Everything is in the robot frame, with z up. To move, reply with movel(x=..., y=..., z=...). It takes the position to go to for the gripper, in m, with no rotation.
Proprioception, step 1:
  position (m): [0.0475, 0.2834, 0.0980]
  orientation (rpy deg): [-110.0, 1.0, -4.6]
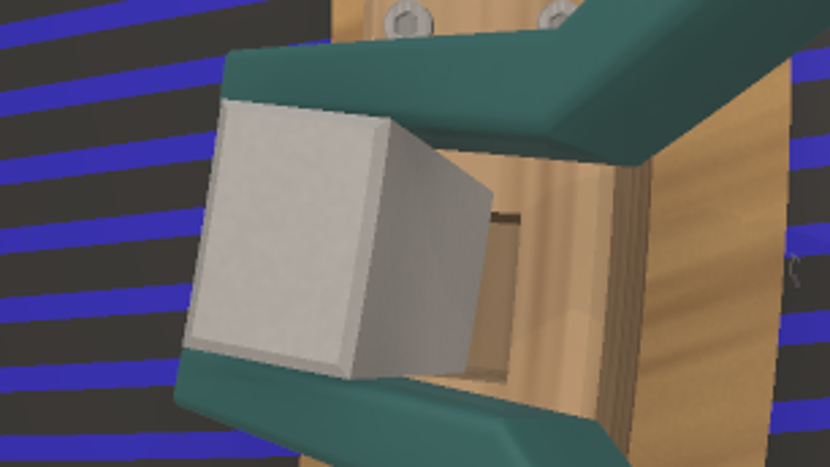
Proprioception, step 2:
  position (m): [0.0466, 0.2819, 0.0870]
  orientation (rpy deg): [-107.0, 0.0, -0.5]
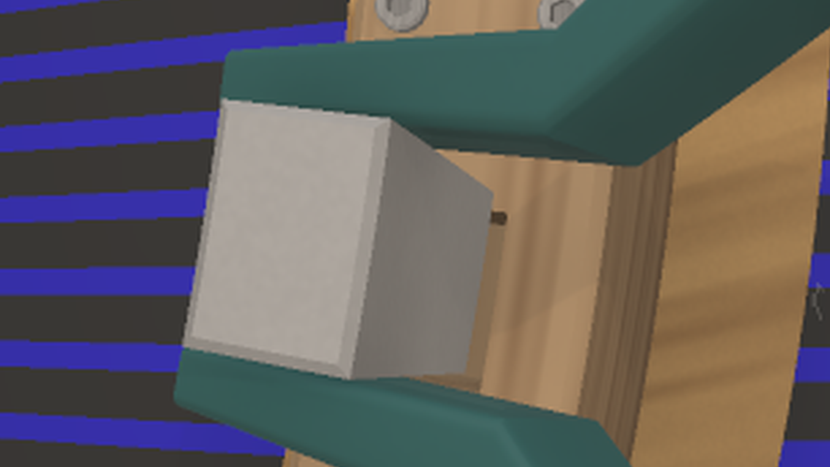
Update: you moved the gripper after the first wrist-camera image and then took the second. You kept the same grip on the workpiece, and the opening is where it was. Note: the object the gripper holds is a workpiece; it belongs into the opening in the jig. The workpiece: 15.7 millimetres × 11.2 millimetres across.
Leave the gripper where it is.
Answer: movel(x=0.0466, y=0.2819, z=0.0870)
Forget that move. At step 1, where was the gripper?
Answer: [0.0475, 0.2834, 0.0980]
